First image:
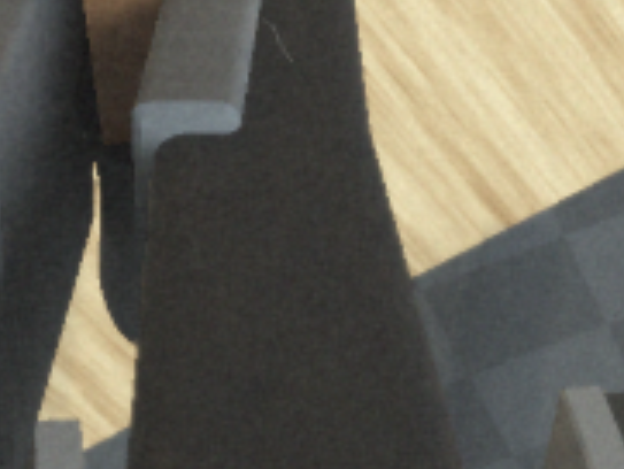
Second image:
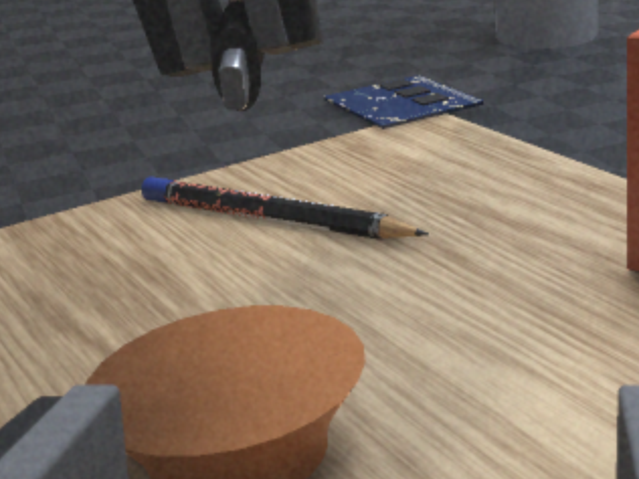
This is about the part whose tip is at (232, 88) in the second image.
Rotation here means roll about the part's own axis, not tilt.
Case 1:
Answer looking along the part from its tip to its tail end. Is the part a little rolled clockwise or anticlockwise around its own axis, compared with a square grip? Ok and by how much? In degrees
9 degrees clockwise

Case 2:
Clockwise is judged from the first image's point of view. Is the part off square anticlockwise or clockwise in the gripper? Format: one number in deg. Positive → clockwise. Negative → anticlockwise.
-9

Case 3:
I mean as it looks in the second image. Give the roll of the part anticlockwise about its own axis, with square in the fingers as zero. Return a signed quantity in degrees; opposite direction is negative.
-9

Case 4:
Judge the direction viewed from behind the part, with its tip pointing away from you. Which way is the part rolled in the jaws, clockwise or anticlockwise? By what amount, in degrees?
9 degrees anticlockwise
